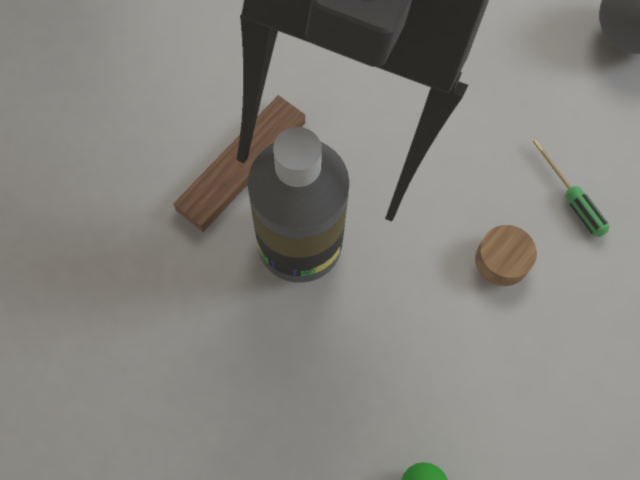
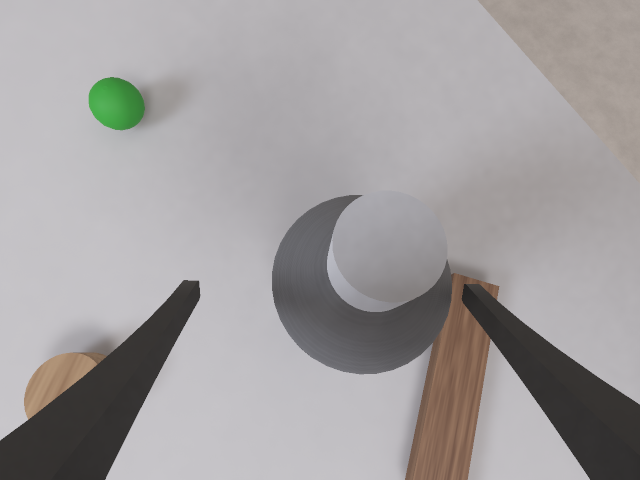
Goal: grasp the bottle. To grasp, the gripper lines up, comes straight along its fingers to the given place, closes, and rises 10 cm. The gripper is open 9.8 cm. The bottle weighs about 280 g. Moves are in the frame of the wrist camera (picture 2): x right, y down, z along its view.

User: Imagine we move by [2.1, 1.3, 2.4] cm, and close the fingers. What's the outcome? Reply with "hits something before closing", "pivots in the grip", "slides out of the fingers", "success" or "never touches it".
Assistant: success
